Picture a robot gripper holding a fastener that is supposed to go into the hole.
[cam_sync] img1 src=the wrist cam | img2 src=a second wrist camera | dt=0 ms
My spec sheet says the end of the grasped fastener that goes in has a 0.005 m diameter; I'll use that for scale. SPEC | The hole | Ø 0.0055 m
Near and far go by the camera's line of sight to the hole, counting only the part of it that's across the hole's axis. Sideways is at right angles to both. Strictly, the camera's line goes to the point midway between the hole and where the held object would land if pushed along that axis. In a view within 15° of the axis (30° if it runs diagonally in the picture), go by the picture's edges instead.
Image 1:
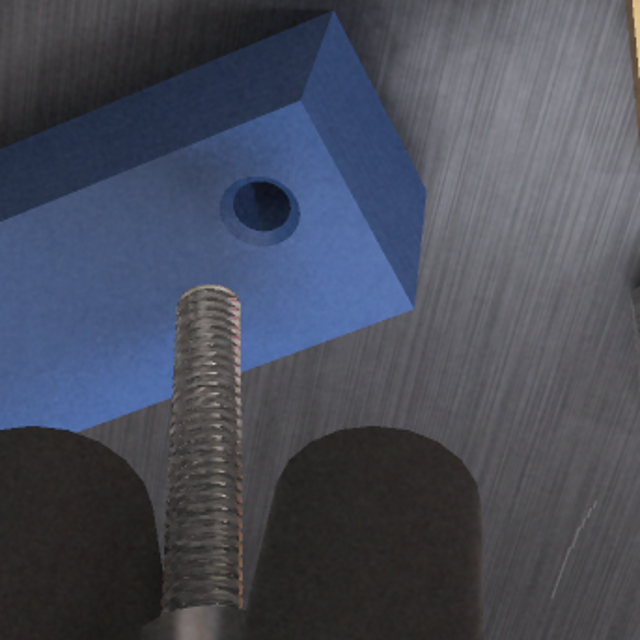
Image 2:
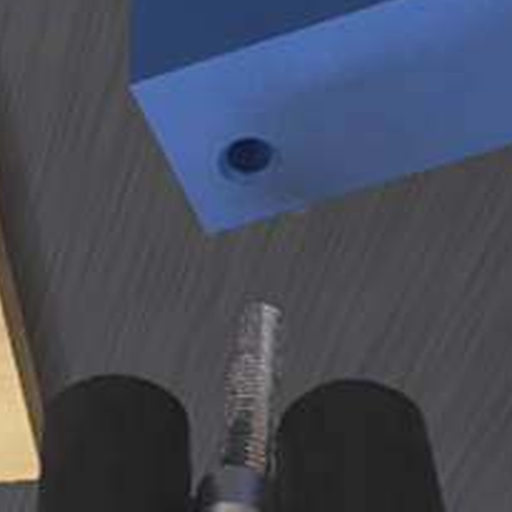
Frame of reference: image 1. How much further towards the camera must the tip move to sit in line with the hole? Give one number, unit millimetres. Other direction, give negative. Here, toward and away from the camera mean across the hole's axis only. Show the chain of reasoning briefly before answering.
Image 1: tip at (208, 303), hole at (259, 211)
Image 2: tip at (262, 323), hole at (249, 161)
Let g be the gap along the axis, d the offset away from image 1's camera, and s the offset to the right in image 1
s ≈ -1.3 mm
In image 1 it looks 8.0 mm out along the axis: 0.52 g + 0.86 d + 0.01 s = 8.0
In image 2 it looks 16.2 mm out along the axis: 0.67 g - 0.64 d - 0.37 s = 16.2
Solving: g = 20.5 mm, d = -3.1 mm
So: -3.1
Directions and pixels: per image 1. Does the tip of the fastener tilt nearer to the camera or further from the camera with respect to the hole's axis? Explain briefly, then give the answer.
If it were straight, the fastener would be seen about 36° from end-on
It's seen about 48° from end-on
Its tail end leans 48 - 36 = 12° further from the camera, so its tip points nearer to the camera
So: Nearer
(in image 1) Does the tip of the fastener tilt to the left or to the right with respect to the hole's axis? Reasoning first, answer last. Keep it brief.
Tip at (208, 303)
20 mm back along its center line: (203, 536)
If it were straight, that would be at (138, 483)
The difference has a component of 81.1 px to the right
At about 15.88 px/mm, that's 81.1 / 15.88 = 5.1 mm
Its tail end leans asin(5.1 / 20) = 15° that way, so its tip points to the left
So: Left
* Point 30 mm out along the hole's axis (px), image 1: (184, 416)
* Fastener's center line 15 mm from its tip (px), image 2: (251, 416)
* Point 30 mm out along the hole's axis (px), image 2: (272, 378)
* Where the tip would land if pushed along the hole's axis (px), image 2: (248, 183)
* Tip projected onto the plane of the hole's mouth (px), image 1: (256, 181)
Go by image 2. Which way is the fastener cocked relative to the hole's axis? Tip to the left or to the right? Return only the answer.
Right
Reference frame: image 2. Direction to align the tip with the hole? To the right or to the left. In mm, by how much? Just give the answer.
0.4 mm right
